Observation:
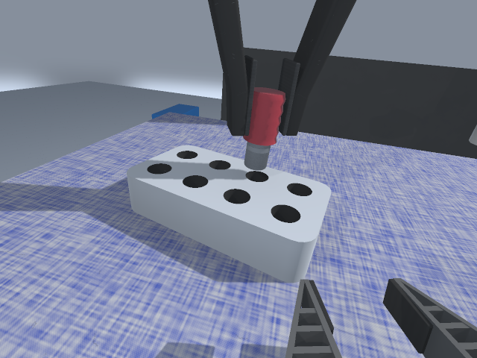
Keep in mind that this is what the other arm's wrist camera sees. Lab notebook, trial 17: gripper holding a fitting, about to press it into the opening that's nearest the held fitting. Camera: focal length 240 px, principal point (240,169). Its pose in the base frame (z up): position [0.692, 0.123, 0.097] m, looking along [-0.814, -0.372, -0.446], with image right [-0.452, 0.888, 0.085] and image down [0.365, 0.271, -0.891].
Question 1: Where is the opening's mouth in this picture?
(257,176)

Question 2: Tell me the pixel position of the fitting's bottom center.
(255,165)

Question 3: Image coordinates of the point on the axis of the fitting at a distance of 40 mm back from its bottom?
(266,100)

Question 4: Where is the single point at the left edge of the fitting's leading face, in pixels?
(244,163)

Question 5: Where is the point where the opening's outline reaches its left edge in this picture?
(245,174)

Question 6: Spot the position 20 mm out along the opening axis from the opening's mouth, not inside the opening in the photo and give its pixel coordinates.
(260,147)

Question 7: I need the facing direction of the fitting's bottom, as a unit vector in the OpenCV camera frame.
[-0.13, 0.87, 0.48]

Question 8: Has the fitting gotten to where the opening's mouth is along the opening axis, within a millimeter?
No

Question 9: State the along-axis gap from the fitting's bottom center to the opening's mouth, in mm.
7.3 mm

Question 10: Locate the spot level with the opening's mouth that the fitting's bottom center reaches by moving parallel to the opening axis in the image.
(253,175)

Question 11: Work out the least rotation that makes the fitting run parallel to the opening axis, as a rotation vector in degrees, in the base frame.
[3, -1, 0]

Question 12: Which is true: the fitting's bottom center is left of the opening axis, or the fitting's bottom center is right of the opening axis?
Left

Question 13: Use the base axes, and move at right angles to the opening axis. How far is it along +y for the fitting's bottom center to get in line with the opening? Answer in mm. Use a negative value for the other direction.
2.2

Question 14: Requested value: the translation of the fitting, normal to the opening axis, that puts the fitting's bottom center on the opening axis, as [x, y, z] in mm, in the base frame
[-0.1, 2.2, 0.0]
